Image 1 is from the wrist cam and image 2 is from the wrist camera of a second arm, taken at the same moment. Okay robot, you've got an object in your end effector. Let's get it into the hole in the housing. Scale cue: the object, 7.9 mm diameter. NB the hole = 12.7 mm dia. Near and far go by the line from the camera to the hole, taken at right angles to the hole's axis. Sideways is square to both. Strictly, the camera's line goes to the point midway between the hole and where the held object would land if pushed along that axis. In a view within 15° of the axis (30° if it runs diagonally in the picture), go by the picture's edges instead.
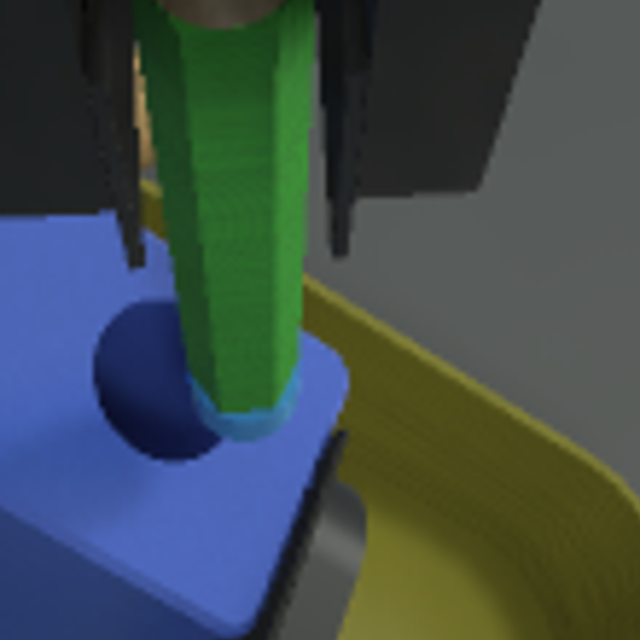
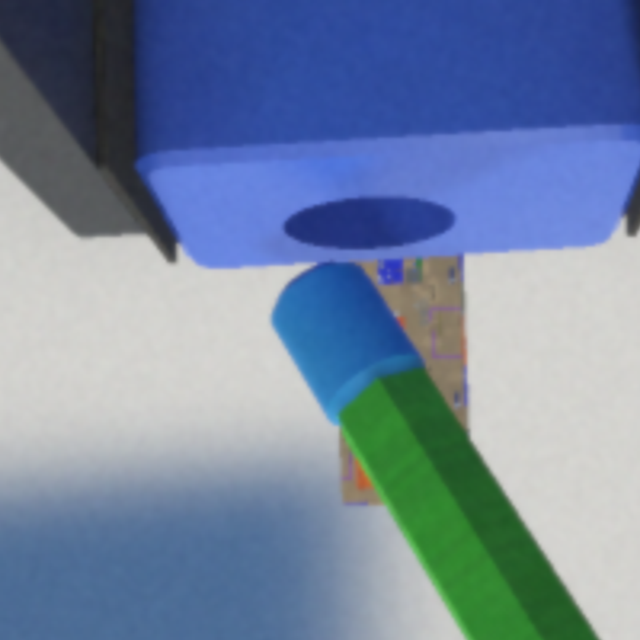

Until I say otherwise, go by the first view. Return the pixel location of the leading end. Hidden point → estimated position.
(245, 392)
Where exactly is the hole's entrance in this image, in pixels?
(167, 379)
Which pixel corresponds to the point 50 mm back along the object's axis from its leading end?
(236, 228)
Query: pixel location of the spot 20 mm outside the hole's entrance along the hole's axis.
(304, 318)
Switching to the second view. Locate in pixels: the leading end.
(312, 289)
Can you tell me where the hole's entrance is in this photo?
(369, 224)
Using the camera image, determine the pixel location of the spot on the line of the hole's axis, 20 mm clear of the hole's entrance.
(384, 497)
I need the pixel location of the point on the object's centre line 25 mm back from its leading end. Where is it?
(489, 572)
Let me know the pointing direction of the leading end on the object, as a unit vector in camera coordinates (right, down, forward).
[-0.49, -0.76, 0.43]
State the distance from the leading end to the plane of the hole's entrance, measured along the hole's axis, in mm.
4.5 mm
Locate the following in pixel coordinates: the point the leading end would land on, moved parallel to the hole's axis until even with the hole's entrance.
(310, 229)
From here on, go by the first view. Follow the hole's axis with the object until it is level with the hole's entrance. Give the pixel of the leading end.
(215, 404)
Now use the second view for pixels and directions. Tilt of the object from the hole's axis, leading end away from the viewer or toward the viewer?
Away
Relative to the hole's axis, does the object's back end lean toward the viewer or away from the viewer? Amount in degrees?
Toward, 17°
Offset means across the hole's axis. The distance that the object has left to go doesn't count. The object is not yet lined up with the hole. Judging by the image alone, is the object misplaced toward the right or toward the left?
Toward the left
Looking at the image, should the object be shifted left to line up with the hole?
No
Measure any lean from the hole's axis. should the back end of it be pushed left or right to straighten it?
left
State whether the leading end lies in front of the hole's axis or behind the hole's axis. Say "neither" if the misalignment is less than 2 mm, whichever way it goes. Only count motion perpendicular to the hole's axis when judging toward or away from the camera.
neither
